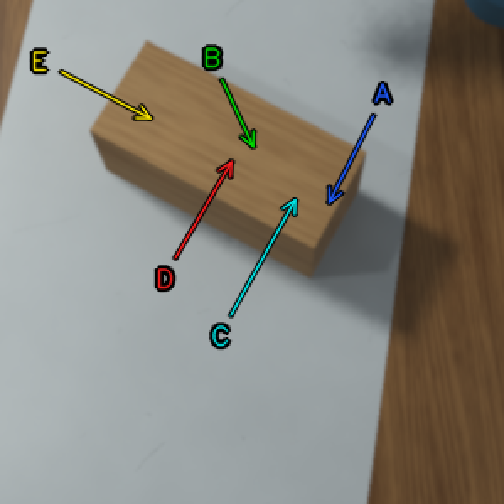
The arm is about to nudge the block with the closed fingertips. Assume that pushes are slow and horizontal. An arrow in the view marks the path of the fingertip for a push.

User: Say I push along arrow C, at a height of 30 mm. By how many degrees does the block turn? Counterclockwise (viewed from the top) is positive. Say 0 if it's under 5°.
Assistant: 39
